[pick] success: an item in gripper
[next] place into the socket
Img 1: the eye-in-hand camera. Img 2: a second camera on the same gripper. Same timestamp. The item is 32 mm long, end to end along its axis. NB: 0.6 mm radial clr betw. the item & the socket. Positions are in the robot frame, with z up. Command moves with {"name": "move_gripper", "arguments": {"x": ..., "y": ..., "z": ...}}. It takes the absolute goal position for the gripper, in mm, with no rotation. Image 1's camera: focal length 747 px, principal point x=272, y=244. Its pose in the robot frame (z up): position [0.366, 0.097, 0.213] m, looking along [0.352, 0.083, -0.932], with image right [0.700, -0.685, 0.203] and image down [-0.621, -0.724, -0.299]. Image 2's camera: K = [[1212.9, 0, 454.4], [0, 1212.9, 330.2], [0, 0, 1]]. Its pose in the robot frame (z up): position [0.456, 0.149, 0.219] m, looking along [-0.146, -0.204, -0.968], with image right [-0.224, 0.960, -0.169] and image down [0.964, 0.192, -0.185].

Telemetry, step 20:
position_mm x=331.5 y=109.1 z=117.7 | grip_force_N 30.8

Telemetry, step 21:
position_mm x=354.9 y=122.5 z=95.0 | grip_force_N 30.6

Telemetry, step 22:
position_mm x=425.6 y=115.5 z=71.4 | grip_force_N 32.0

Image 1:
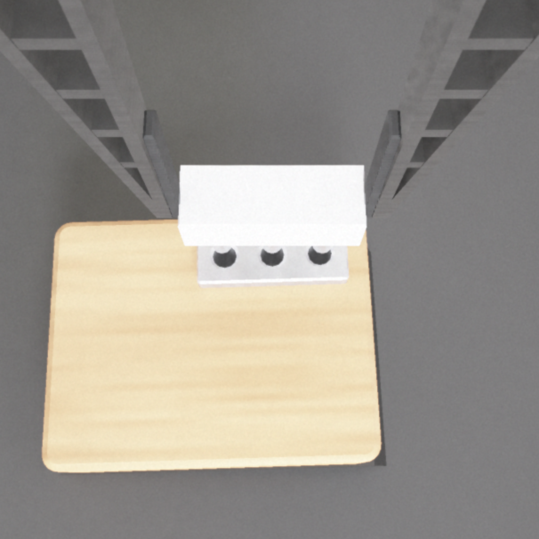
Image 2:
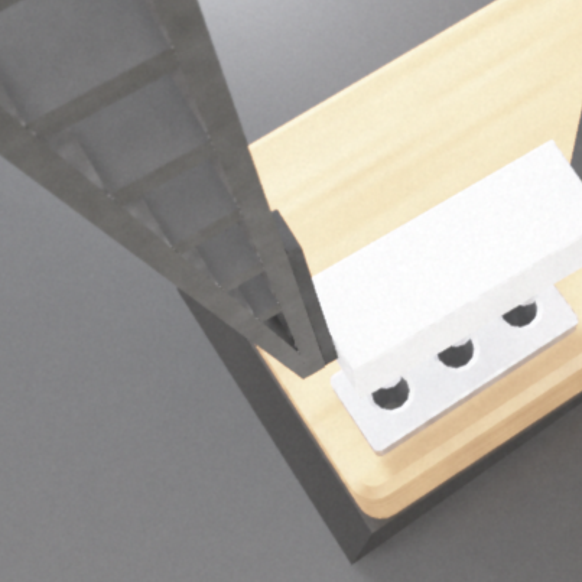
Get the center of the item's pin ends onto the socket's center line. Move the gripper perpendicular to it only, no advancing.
{"name": "move_gripper", "arguments": {"x": 425.7, "y": 115.5, "z": 71.4}}

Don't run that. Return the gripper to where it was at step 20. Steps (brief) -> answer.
Now at x=425.6 y=115.5 z=71.4
Move by x=-94.1 y=-6.4 z=46.3
x: 425.6 - 94.1 = 331.5
y: 115.5 - 6.4 = 109.1
z: 71.4 + 46.3 = 117.7
=> {"name": "move_gripper", "arguments": {"x": 331.5, "y": 109.1, "z": 117.7}}
